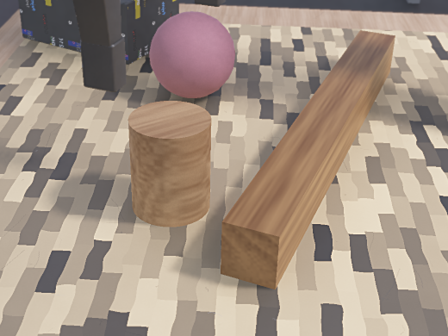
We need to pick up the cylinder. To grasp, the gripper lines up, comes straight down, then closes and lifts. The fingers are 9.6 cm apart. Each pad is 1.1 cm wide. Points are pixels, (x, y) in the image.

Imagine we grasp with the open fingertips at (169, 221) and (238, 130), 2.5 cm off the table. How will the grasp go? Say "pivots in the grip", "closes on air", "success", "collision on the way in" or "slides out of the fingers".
slides out of the fingers
